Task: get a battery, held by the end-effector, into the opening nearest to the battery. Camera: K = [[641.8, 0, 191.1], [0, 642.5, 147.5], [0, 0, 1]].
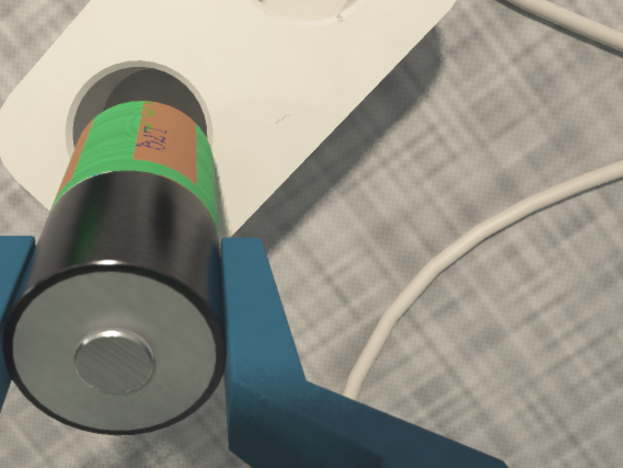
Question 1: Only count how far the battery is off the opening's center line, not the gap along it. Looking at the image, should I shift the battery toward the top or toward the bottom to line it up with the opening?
Shift it toward the top of the image.

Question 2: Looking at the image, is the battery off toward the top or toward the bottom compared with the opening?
It's off toward the bottom of the image.

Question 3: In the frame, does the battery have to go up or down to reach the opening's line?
It has to go up in the frame.

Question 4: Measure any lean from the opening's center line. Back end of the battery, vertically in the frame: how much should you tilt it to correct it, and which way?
18°, up

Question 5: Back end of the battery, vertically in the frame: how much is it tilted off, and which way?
18°, down

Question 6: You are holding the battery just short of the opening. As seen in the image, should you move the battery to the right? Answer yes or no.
No

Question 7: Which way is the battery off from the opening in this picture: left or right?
right

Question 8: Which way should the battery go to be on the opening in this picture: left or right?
left

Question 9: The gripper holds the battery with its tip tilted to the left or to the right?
The tip is tilted to the left.

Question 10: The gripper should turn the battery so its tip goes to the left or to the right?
So the tip goes to the right.

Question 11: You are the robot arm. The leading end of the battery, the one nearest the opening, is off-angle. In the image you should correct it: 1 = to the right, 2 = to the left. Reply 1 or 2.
1
